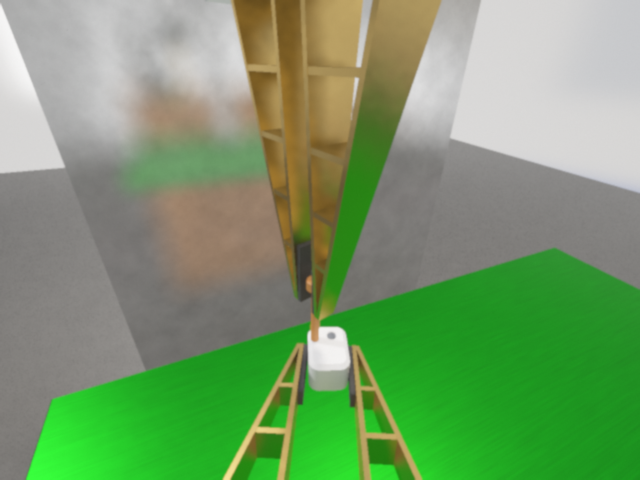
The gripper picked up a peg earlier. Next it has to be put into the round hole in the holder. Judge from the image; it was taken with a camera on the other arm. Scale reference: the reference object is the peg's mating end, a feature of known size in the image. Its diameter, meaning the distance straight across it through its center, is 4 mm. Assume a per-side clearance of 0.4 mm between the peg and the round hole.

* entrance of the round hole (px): (331, 335)
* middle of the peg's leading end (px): (314, 339)
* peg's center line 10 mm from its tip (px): (315, 322)
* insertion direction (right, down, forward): [-0.02, 0.87, 0.48]

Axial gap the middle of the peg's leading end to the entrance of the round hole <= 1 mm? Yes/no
yes
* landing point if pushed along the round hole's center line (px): (314, 339)

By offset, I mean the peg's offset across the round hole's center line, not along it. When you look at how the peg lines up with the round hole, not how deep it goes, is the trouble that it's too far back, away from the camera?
No

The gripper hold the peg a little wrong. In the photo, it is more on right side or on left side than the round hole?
Left side

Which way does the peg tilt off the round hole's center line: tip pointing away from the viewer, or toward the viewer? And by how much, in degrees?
toward, 2.9°
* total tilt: 2.9°
